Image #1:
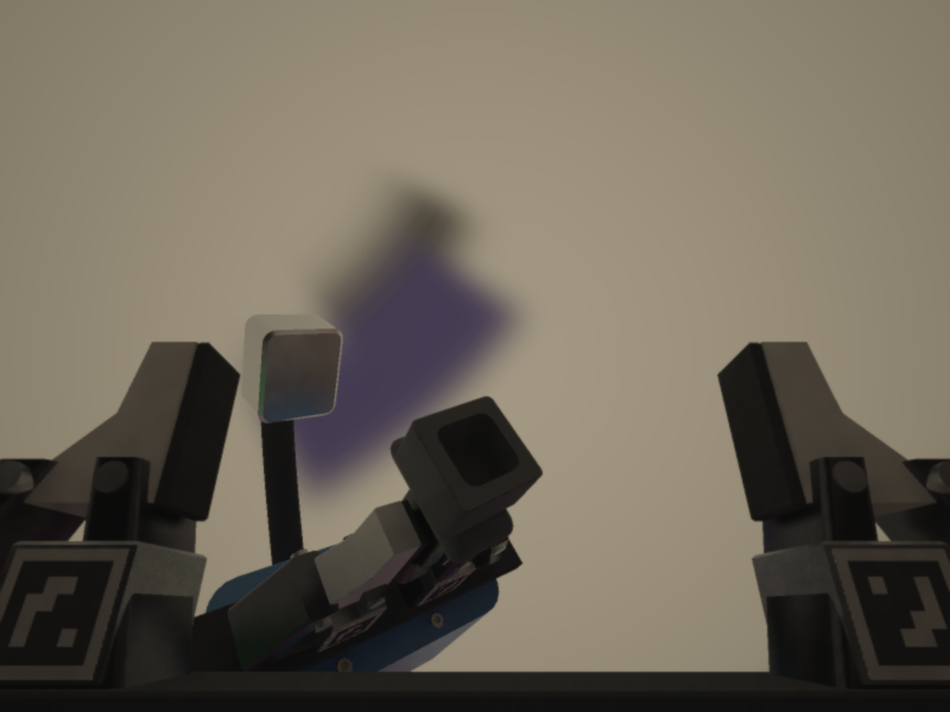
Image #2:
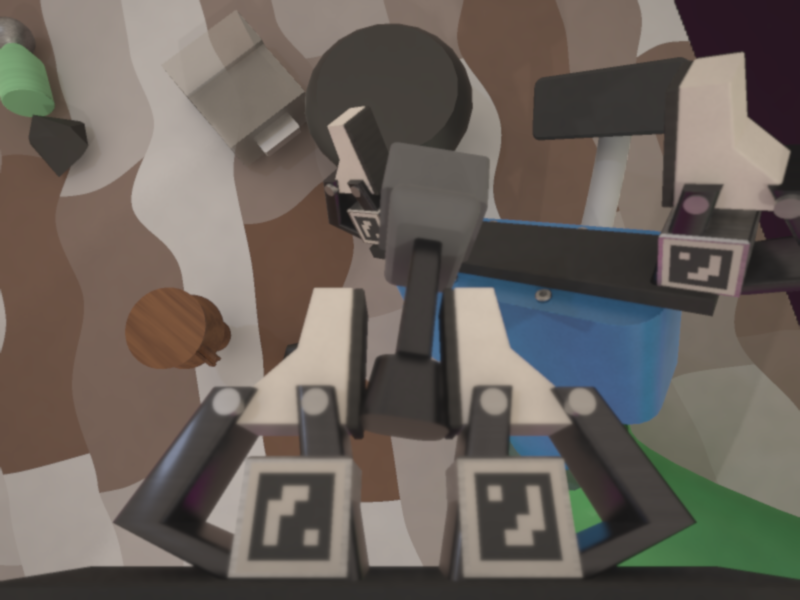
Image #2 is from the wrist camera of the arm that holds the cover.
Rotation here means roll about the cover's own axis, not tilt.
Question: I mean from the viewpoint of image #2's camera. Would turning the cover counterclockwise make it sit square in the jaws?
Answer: Yes
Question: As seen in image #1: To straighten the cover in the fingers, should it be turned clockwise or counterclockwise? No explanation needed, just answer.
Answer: Clockwise
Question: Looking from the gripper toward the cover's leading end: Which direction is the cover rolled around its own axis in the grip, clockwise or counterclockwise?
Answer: Clockwise
